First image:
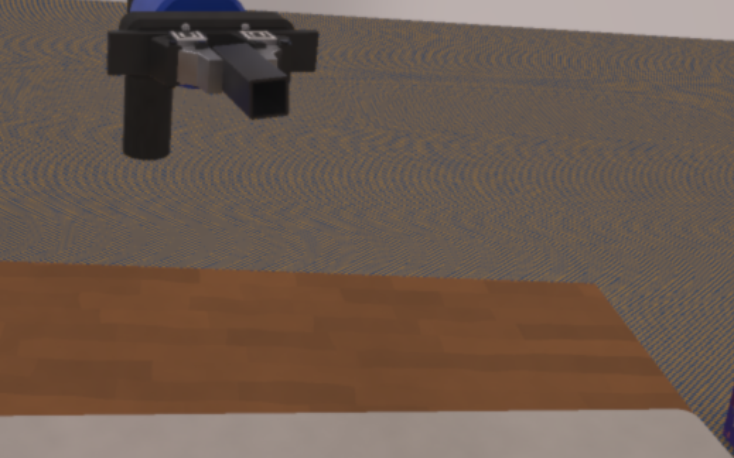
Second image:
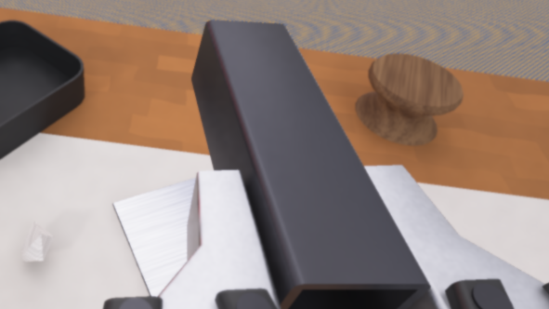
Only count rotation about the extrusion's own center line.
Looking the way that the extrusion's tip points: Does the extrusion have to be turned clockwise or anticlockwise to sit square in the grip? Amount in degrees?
5 degrees anticlockwise
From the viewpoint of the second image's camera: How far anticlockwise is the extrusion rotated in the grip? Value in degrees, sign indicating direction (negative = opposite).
-5
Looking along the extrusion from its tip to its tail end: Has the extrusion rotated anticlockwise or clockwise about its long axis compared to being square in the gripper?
anticlockwise
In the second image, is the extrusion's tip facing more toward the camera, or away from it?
away
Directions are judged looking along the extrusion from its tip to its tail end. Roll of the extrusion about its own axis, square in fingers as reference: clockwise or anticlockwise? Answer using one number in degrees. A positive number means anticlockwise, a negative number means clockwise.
5
